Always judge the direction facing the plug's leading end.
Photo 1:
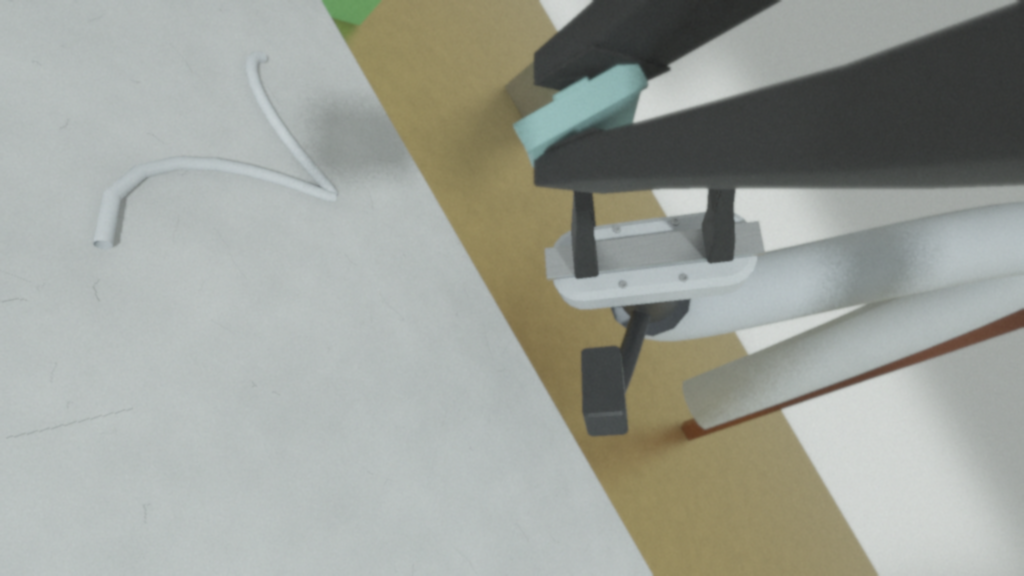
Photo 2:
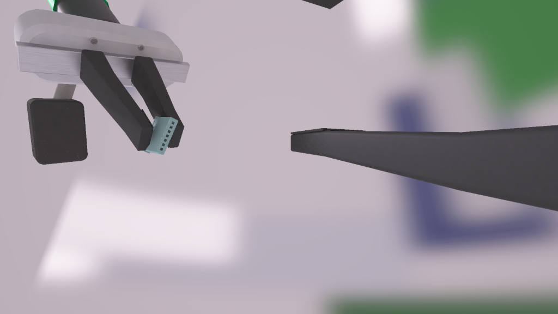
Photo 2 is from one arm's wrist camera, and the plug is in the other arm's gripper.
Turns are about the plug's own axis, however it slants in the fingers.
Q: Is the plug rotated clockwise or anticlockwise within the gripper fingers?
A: Clockwise
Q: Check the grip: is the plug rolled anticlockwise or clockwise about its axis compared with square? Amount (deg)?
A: Clockwise, 28°
